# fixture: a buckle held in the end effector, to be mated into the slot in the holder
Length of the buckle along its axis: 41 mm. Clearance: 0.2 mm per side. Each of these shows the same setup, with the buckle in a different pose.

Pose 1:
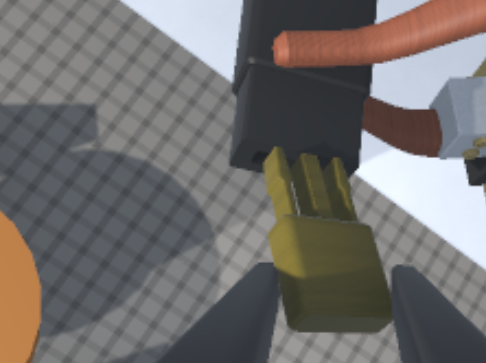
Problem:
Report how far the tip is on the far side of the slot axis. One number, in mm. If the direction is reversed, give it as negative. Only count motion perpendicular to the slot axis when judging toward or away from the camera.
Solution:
-9

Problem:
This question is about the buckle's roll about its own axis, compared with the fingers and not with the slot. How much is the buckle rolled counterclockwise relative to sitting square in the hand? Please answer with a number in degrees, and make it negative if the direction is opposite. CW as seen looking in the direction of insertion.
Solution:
-29.9

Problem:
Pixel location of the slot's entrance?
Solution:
[293, 165]

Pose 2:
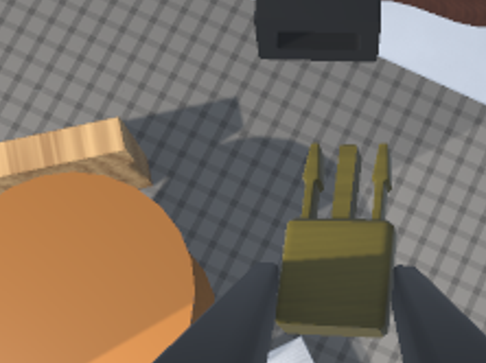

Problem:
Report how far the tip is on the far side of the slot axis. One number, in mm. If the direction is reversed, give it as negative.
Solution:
0

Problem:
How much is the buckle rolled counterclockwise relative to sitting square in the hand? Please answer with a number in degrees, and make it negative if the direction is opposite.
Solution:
12.5

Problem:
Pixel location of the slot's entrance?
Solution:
[318, 41]

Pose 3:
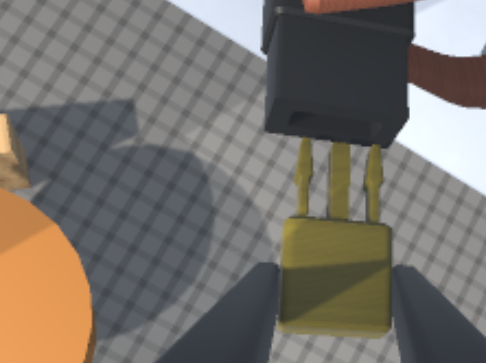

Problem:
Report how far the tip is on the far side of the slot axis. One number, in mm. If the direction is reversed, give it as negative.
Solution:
6

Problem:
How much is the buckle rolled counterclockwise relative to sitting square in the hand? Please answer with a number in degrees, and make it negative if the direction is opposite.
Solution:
-9.4

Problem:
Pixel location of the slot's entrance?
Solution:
[335, 124]

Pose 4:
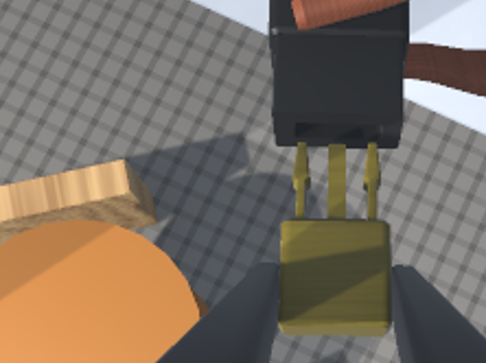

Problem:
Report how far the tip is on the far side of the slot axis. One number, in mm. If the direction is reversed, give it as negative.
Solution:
0

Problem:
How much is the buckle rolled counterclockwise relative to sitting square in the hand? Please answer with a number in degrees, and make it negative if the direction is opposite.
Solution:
0.0

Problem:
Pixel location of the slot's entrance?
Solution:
[337, 131]

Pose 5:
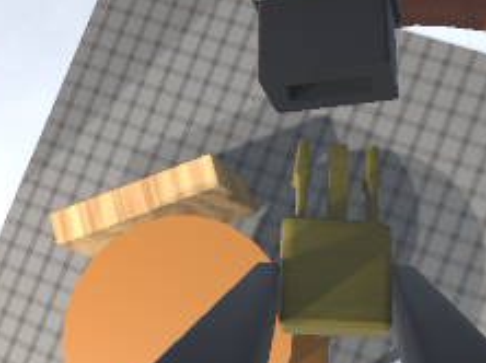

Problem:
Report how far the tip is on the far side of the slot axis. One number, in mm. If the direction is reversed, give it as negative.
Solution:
5

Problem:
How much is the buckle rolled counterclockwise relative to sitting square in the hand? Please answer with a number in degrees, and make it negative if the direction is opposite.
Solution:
-7.6

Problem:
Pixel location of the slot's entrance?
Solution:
[330, 89]

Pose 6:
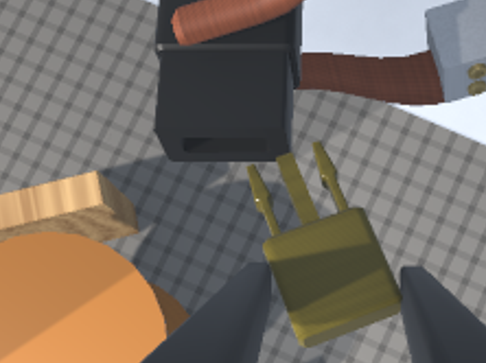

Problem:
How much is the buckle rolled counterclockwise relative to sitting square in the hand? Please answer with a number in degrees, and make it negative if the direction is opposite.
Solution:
4.2

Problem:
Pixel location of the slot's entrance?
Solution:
[225, 145]

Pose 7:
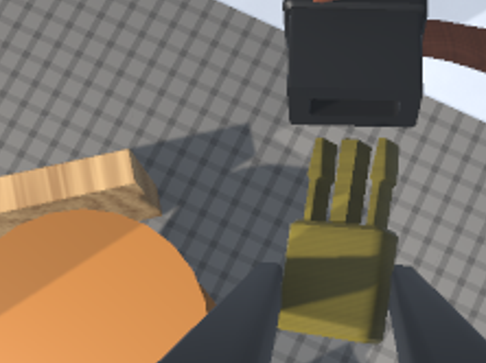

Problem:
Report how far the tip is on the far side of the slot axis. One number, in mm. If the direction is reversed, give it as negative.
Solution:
-2

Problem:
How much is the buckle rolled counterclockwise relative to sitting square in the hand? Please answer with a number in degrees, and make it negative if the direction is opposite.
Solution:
31.4

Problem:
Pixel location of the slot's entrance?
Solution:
[354, 108]

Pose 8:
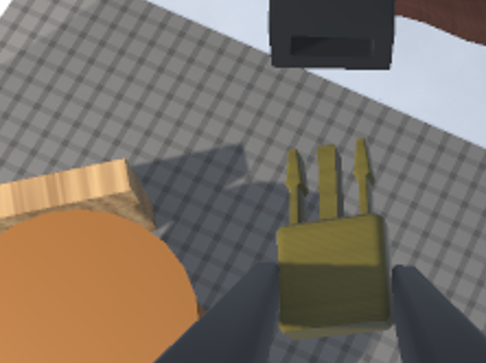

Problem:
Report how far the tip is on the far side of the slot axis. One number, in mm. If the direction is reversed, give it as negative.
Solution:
3

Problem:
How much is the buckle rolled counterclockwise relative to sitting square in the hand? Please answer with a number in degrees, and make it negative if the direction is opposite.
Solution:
15.3

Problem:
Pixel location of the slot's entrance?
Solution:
[331, 47]
